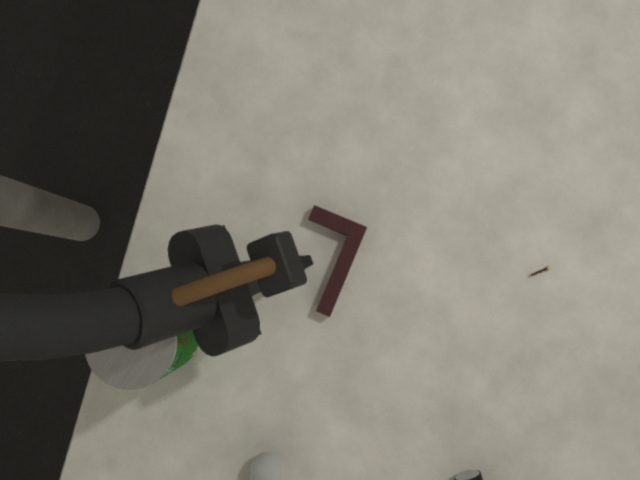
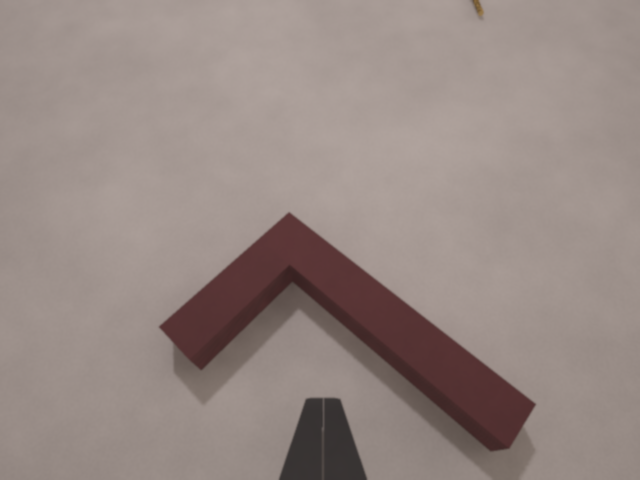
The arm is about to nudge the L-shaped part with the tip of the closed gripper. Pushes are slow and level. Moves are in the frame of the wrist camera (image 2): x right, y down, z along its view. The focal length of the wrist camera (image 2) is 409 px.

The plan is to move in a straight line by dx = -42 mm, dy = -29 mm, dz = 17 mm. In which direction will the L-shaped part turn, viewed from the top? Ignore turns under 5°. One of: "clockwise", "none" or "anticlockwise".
clockwise
